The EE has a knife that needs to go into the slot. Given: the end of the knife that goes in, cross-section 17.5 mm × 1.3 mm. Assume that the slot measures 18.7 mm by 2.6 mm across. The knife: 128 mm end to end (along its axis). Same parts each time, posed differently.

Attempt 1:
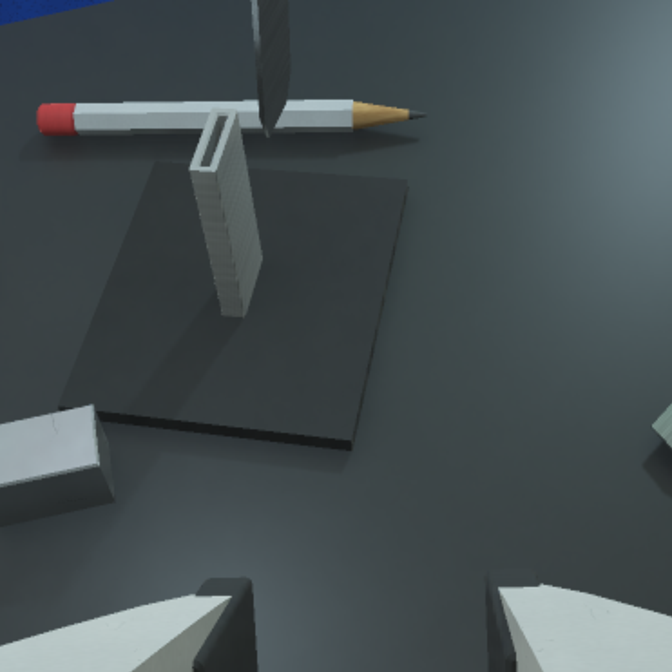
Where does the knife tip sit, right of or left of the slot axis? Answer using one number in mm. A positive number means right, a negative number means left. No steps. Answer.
16

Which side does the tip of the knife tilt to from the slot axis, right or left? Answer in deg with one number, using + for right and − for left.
-3.4
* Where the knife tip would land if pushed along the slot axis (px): (279, 141)

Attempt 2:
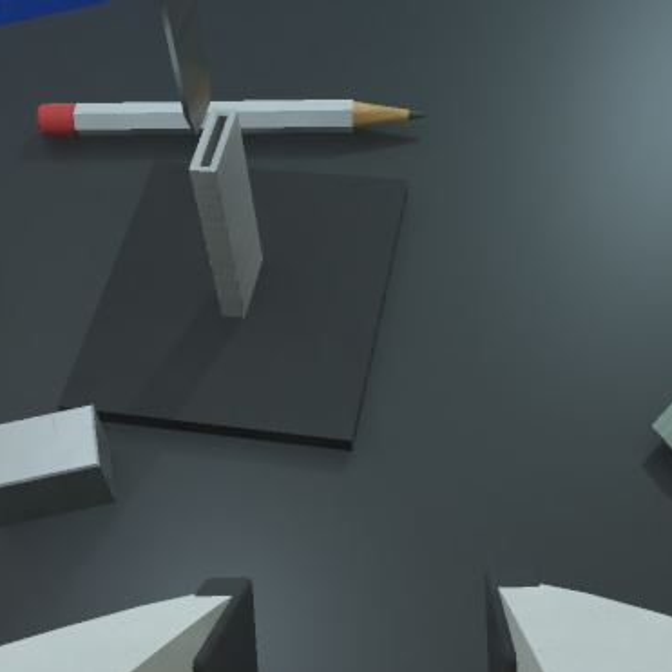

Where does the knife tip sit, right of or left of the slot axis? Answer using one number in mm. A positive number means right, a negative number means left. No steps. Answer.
-2

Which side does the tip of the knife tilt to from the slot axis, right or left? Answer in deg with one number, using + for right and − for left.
0.0
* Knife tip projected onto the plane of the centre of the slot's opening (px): (205, 135)

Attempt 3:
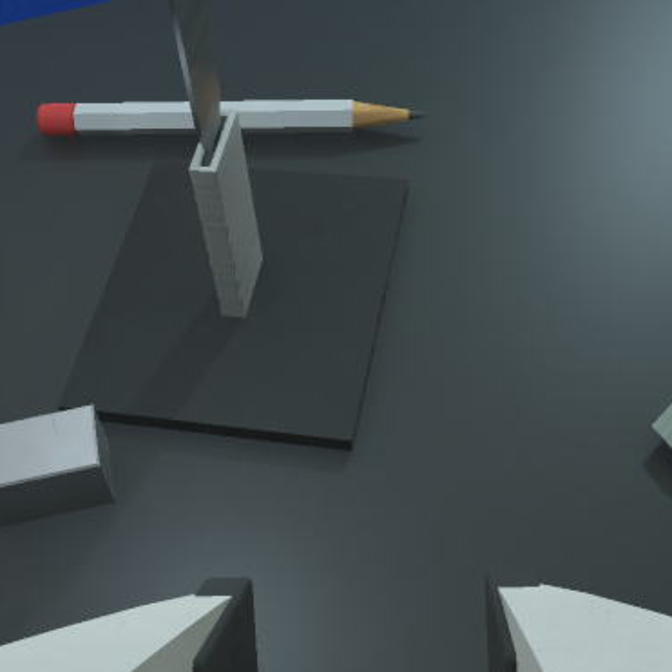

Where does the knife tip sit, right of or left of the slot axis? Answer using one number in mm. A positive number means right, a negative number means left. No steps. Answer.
0

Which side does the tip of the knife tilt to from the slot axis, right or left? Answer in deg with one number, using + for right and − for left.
0.0
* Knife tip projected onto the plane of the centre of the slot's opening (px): (213, 139)

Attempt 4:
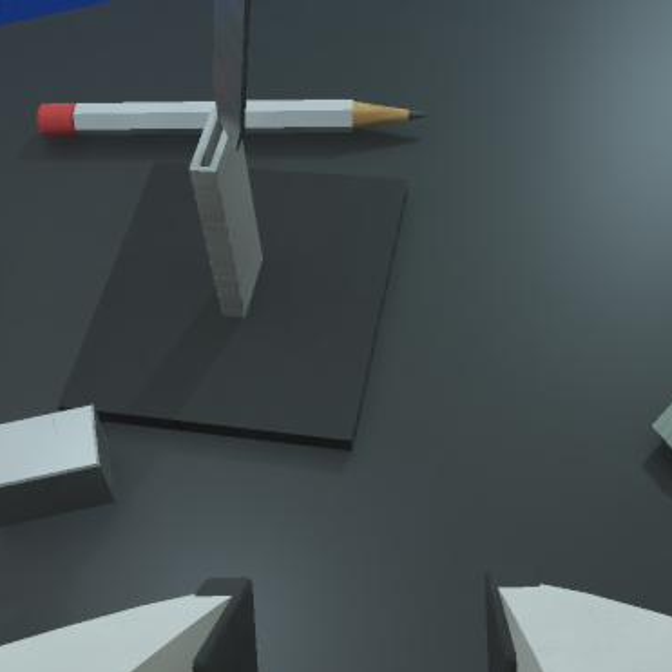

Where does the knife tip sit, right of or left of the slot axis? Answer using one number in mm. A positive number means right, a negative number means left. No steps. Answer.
4

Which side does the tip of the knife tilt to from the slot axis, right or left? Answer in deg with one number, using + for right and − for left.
-9.2
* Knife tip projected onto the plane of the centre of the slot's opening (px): (229, 143)

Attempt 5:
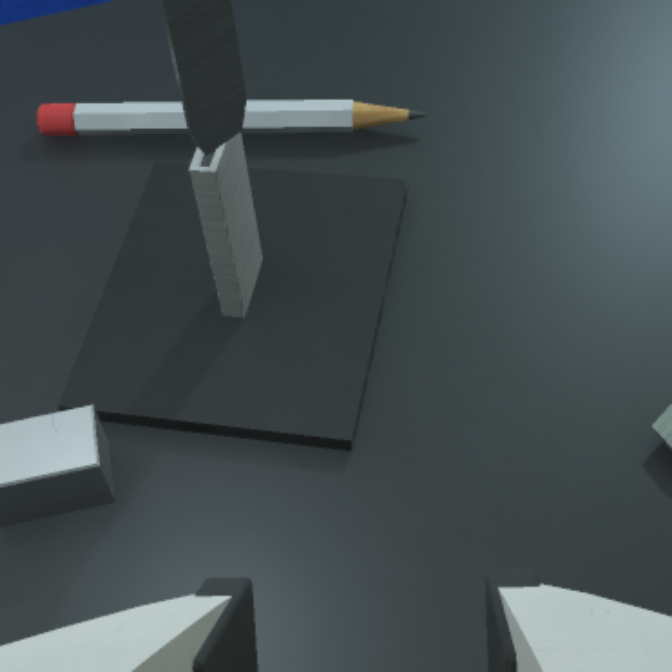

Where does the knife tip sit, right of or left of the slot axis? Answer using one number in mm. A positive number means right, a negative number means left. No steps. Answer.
2

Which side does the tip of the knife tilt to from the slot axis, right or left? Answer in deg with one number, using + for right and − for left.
0.1
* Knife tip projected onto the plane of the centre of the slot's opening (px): (224, 151)

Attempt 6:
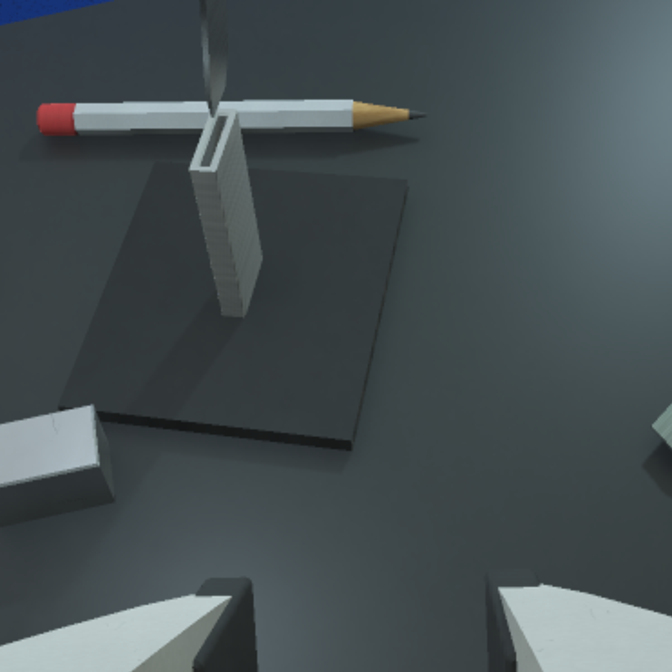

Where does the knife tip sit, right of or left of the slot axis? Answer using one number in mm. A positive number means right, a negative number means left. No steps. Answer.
3

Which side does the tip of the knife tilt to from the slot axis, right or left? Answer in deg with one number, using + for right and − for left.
-6.4
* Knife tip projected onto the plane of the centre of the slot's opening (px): (225, 140)

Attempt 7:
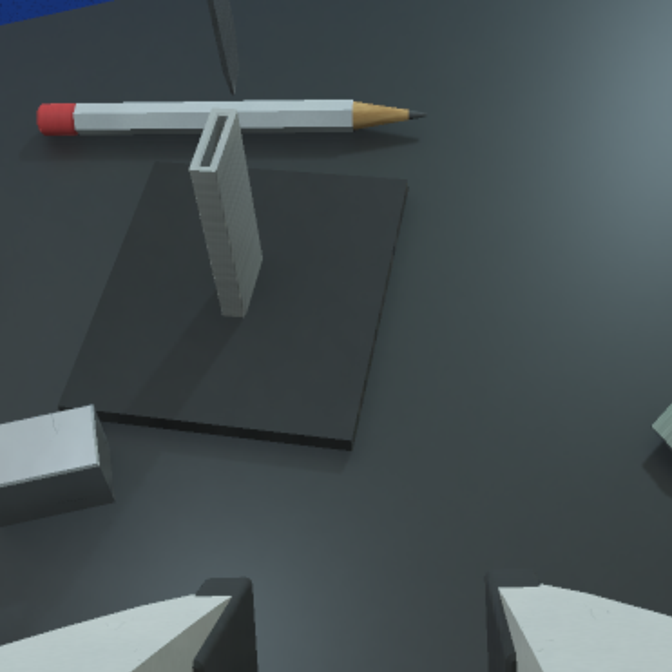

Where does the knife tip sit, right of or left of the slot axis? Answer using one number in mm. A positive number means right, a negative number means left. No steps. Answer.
8

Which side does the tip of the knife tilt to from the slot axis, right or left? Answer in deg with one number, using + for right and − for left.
2.0
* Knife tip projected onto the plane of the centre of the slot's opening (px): (243, 127)

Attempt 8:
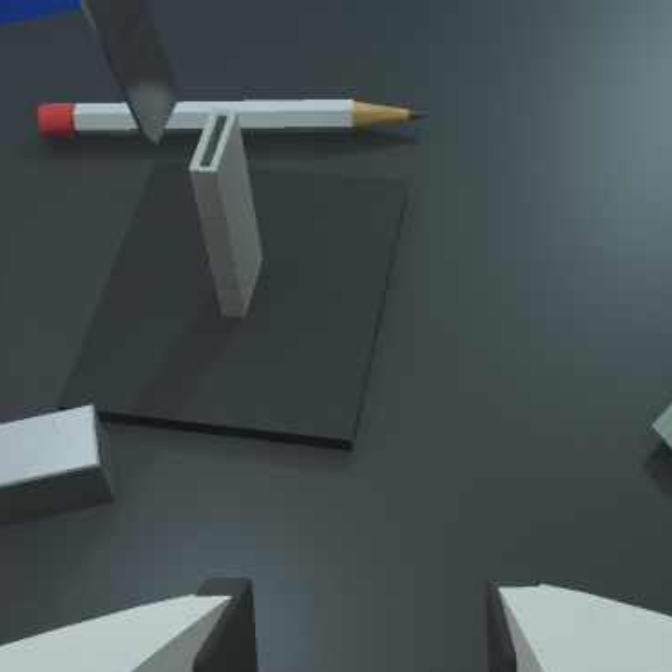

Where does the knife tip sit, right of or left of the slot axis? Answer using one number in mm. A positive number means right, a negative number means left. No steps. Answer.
-11

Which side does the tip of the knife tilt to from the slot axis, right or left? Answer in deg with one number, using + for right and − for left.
5.6
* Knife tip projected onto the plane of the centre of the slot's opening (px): (168, 136)
